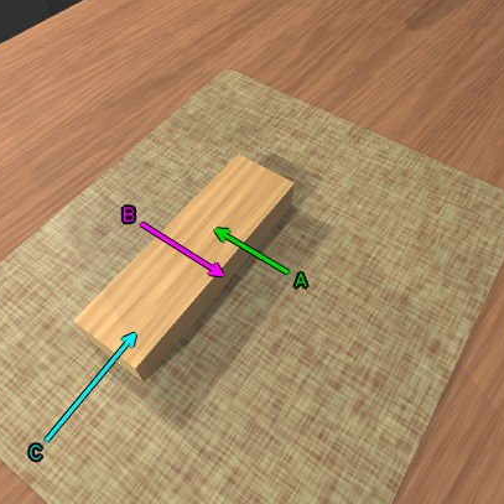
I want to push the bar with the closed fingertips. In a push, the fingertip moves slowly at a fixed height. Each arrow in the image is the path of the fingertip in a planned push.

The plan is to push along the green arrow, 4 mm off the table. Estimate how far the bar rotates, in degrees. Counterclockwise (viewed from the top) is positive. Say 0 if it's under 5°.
26
